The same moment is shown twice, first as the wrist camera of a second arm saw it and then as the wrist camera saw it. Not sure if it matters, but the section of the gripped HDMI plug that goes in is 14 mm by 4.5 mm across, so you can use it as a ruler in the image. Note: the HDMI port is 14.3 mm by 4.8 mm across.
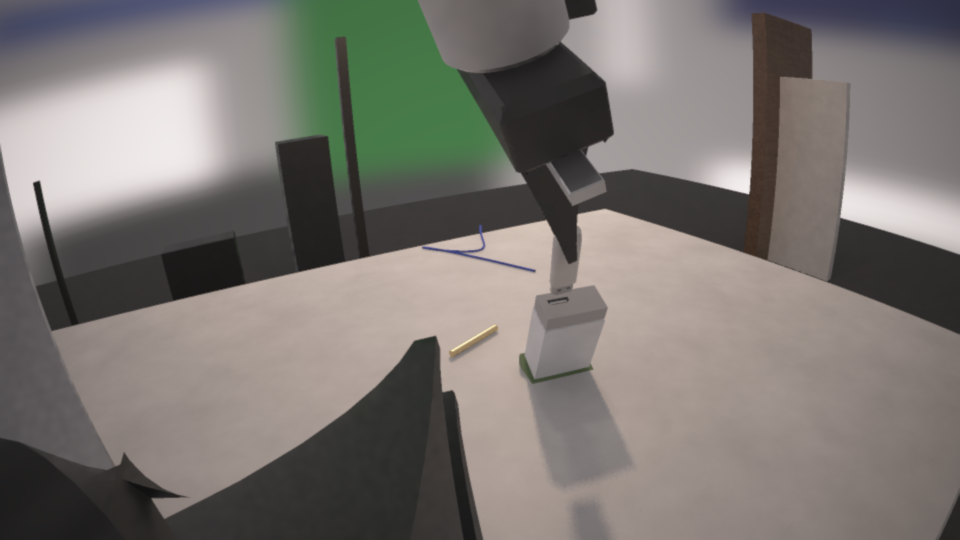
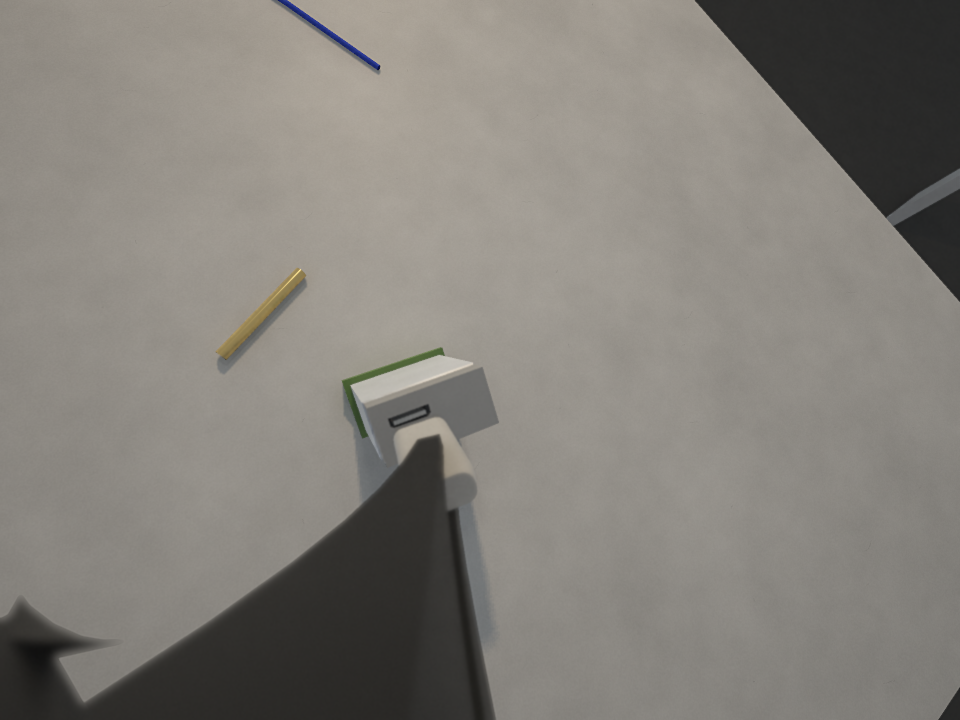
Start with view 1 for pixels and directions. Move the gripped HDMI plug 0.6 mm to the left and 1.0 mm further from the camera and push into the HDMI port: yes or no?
No. Tilt the gripped HDMI plug's rear end 4 deg to the right and 7 deg further from the camera, pivoting on its tip. Then make that move, and slide it straight in.
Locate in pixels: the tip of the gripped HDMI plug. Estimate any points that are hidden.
(561, 290)
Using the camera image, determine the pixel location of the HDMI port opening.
(558, 301)
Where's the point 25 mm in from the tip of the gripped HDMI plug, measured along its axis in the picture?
(565, 262)
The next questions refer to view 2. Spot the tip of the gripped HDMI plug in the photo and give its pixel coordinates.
(417, 426)
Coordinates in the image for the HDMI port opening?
(410, 417)
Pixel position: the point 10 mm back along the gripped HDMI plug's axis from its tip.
(421, 436)
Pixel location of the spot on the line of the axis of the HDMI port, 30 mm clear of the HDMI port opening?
(431, 437)
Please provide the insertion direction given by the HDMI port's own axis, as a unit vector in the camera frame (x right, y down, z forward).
[-0.33, -0.07, 0.94]
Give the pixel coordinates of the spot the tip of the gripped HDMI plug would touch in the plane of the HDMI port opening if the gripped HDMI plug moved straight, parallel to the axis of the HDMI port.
(411, 420)
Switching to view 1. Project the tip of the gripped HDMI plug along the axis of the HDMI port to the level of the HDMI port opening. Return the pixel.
(559, 302)
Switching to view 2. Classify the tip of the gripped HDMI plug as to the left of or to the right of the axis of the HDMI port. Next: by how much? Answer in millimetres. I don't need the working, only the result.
Right, 0.4 mm
